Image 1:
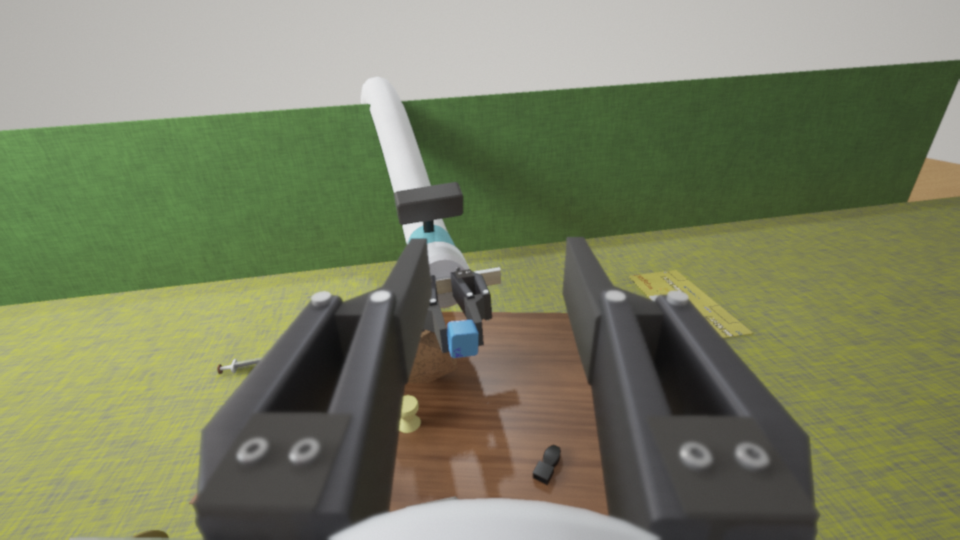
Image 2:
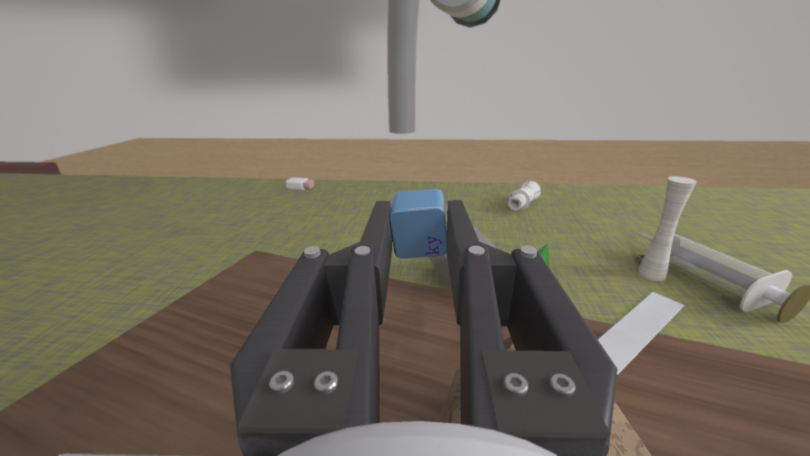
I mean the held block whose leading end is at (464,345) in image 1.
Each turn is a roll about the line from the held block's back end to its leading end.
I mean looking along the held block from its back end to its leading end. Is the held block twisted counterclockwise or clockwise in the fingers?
Counterclockwise
